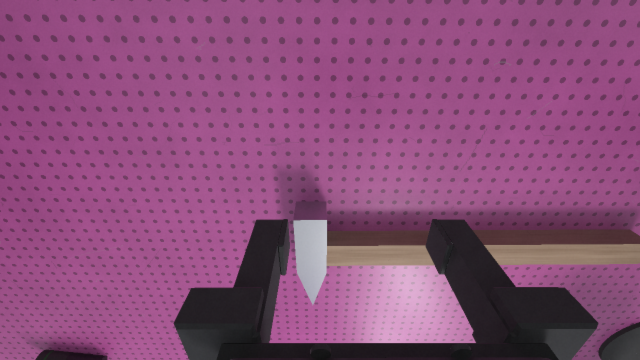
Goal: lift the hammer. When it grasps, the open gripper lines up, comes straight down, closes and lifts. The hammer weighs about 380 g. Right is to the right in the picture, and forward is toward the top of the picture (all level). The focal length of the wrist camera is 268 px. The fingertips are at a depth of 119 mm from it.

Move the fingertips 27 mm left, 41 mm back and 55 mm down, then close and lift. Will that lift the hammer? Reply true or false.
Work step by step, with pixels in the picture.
Open fingertips: [261, 226] and [350, 226]
Their height above the table: 26 mm
Way in: clear.
Between the pads: nothing. They close 3 mm short of it.
Answer: false

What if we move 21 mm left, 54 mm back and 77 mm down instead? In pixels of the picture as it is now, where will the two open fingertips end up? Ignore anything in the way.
[276, 222] and [354, 222]

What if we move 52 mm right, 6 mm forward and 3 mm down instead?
[405, 218] and [545, 217]

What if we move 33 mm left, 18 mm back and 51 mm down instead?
[248, 202] and [344, 202]

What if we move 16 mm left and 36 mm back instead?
[261, 287] and [383, 287]
